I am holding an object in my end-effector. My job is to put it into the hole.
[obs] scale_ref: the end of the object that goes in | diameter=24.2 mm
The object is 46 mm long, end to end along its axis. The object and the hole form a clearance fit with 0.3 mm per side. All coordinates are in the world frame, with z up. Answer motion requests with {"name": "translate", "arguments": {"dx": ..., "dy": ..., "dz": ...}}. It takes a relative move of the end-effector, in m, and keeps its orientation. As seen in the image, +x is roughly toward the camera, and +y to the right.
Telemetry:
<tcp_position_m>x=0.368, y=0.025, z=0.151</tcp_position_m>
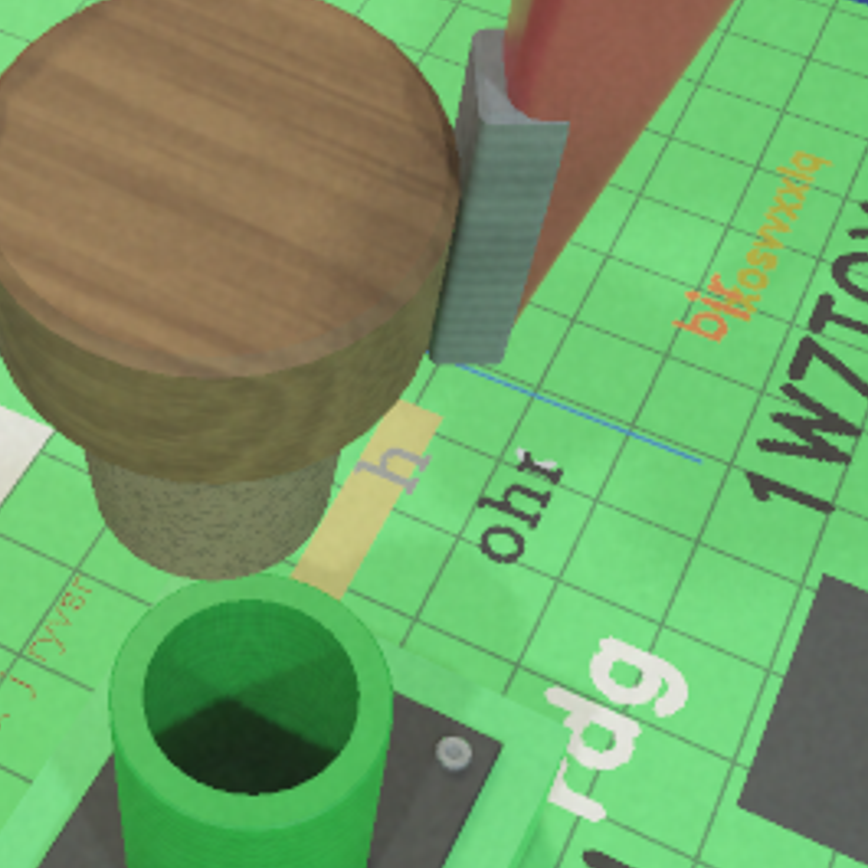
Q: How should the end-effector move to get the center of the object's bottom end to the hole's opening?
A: {"name": "translate", "arguments": {"dx": -0.001, "dy": 0.004, "dz": -0.046}}
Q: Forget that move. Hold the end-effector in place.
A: {"name": "translate", "arguments": {"dx": 0.000, "dy": 0.000, "dz": 0.000}}
